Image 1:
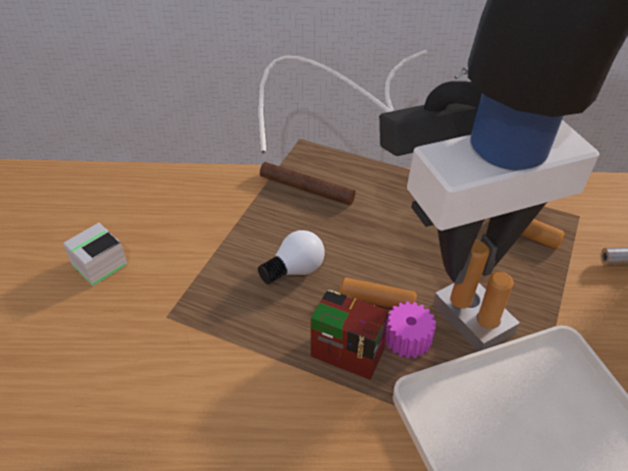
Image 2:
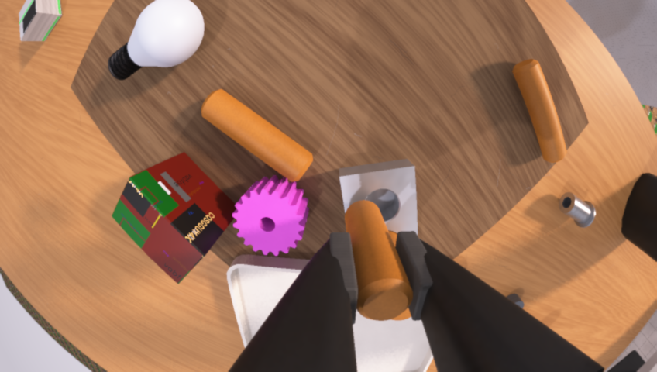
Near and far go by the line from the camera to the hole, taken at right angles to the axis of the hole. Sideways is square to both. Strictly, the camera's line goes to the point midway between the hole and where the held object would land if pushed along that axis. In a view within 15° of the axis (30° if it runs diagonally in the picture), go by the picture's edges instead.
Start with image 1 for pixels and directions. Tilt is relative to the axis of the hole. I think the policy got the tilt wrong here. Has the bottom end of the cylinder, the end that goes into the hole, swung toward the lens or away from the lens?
toward
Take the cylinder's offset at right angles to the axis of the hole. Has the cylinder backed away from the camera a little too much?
No
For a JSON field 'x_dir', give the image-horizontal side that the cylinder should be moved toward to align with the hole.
right
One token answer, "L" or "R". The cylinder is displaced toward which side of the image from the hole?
L
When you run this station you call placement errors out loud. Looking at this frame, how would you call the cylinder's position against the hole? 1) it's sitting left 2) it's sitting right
1
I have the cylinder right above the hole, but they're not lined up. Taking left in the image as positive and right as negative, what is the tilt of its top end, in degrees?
-2°
